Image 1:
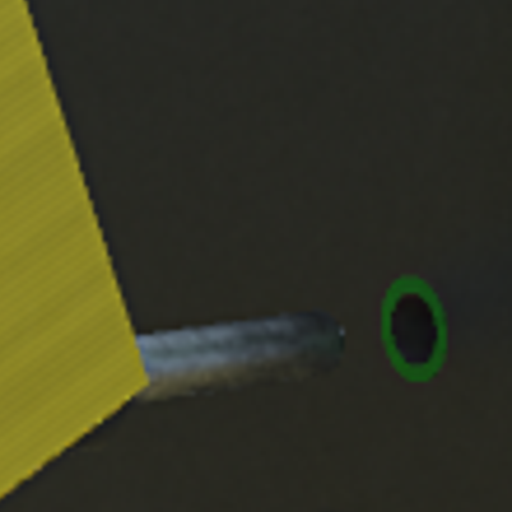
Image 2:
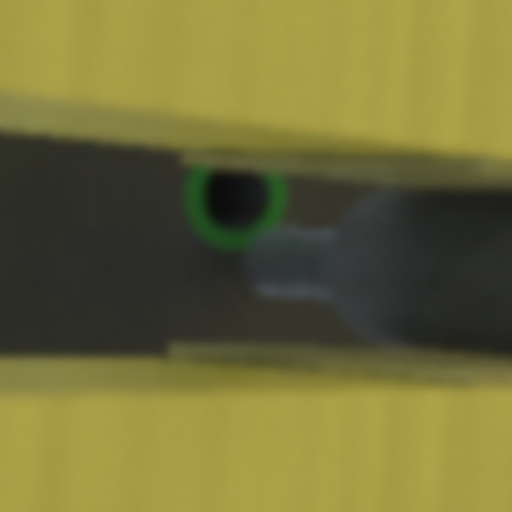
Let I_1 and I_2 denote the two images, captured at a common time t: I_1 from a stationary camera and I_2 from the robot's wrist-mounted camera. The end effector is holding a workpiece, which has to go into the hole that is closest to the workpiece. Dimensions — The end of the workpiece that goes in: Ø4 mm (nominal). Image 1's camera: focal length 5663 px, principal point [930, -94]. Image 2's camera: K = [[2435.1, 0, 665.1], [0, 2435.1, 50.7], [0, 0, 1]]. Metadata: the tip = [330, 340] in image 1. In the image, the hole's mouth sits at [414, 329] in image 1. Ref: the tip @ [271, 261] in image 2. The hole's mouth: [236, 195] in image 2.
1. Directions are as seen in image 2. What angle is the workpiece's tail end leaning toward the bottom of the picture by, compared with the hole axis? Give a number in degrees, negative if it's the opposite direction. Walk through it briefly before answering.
Tip at [271, 261]
30 mm back along its center line: [501, 271]
If it were straight, that would be at [502, 269]
The difference has a component of 2.7 px toward the bottom of the picture
At about 20.01 px/mm, that's 2.7 / 20.01 = 0.1 mm
Its tail end leans asin(0.1 / 30) = 0° that way
Final answer: 0
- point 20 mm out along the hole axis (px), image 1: [146, 370]
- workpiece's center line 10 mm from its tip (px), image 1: [197, 360]
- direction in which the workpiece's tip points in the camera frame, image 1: [0.73, -0.07, 0.68]
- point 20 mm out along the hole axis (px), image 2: [373, 192]
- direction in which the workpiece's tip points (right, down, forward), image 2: [-0.52, 0.06, 0.85]
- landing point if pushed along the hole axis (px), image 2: [249, 261]
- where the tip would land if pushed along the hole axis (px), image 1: [374, 334]
